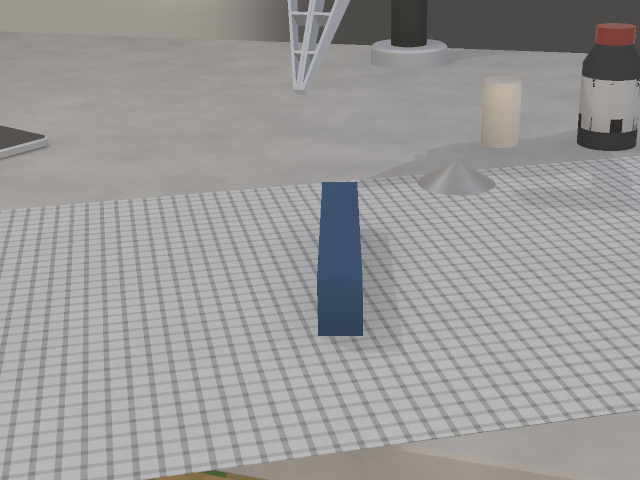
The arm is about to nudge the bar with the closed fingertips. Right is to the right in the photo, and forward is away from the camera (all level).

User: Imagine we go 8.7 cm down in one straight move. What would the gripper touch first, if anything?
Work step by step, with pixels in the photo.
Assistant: Path of the gripper's tip: (300, 92) to (303, 206)
Height above the table: 6.6 cm to -2.0 cm
After 6.4 cm, a finger hits the table at (303, 179).
Answer: The table
